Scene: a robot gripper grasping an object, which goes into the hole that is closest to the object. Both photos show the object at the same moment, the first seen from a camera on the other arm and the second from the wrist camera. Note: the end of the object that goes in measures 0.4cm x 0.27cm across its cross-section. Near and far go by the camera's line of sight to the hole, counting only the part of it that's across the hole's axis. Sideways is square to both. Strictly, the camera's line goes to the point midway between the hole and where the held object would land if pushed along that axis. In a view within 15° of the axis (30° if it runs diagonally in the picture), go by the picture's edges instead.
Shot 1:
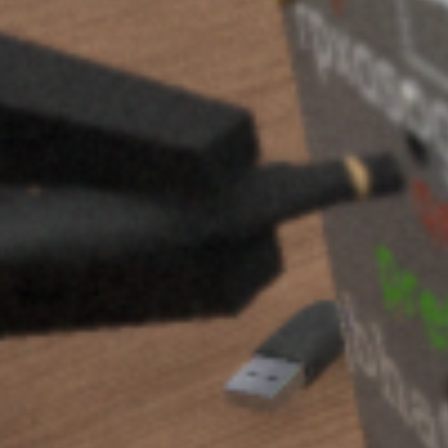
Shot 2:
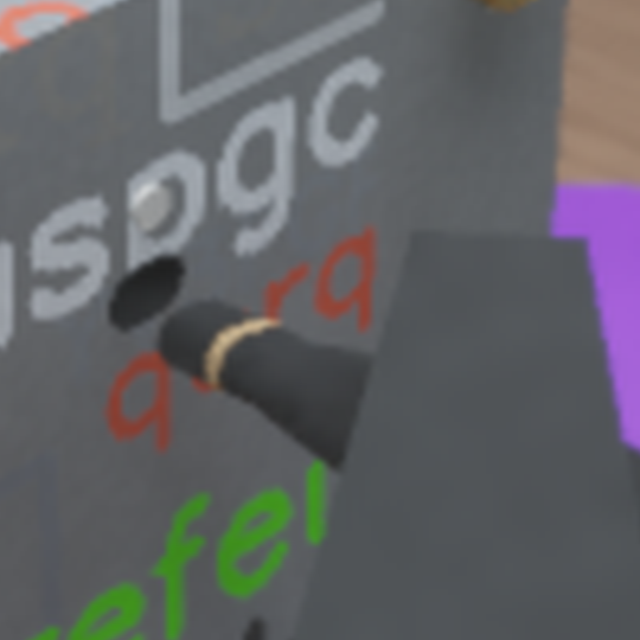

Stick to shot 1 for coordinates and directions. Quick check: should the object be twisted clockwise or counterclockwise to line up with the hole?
counterclockwise
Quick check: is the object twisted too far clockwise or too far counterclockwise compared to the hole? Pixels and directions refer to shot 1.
clockwise
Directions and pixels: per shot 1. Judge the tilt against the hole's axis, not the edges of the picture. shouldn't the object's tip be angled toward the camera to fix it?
yes
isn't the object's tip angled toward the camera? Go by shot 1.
no
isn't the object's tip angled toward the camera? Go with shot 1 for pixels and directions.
no
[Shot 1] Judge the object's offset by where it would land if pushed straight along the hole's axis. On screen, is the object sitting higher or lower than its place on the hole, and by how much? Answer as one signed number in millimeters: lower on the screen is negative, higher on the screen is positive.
-1.3 mm
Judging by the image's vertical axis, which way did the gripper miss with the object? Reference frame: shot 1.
Down
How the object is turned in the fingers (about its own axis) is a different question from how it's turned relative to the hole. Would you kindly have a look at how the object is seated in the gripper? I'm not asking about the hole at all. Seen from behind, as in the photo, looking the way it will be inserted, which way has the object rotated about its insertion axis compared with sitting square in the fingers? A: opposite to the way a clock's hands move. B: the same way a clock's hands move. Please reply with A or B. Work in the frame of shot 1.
B
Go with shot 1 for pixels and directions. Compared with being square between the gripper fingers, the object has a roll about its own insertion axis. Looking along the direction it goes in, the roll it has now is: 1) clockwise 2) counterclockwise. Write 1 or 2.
1
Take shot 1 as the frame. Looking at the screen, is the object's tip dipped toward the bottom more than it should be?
Yes
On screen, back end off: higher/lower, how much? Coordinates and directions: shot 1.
Higher, 7.7°
